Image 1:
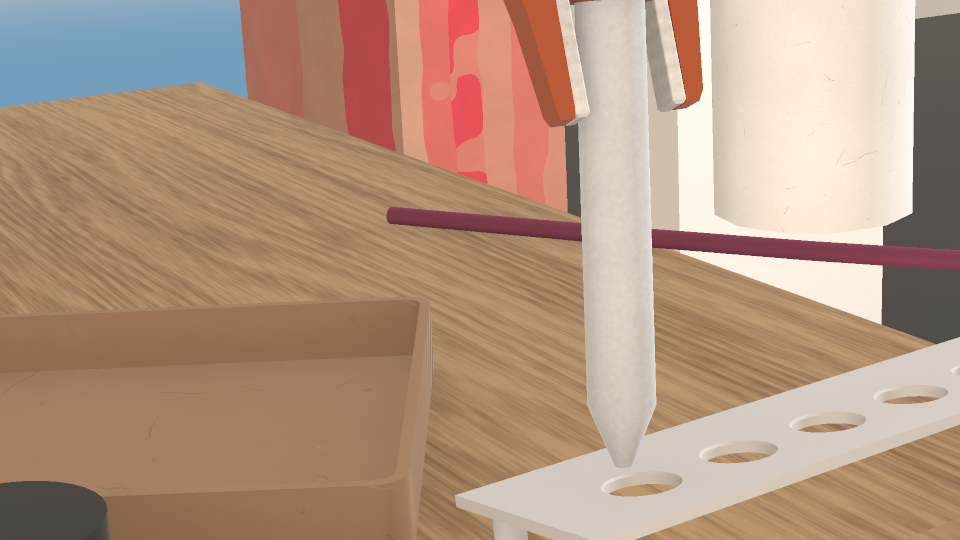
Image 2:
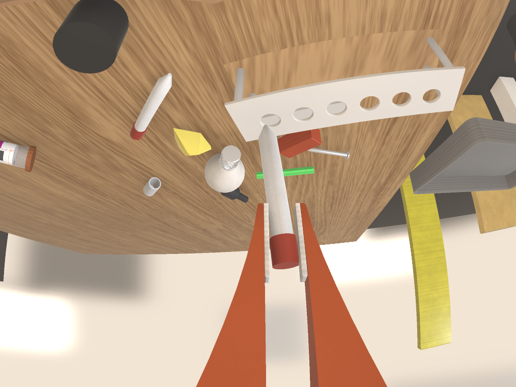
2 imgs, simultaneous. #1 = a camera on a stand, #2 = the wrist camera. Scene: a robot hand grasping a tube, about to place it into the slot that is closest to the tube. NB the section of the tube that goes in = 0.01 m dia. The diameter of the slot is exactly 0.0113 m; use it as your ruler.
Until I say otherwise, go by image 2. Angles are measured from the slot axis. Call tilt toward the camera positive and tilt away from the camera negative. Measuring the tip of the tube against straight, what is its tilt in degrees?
-2°
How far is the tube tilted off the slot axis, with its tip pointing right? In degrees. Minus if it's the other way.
-6
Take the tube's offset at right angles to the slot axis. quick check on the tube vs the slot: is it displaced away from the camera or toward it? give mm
away from the camera, 0.7 mm
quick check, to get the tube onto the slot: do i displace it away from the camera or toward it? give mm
toward the camera, 0.7 mm
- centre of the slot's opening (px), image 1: x=641, y=483
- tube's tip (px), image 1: x=623, y=466
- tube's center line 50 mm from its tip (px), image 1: x=613, y=121
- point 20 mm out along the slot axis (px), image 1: x=626, y=351
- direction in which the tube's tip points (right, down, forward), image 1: [0.04, 1.00, 0.09]
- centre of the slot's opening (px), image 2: x=270, y=120
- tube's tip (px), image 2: x=265, y=126
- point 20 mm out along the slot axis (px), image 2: x=271, y=148
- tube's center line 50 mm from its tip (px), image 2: x=277, y=204
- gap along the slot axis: 3.4 mm
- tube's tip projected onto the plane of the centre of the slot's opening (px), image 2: x=265, y=121
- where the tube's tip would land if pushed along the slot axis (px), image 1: x=626, y=488
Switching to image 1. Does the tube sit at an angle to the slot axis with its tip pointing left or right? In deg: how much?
left, 5°
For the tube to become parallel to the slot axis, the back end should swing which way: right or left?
left
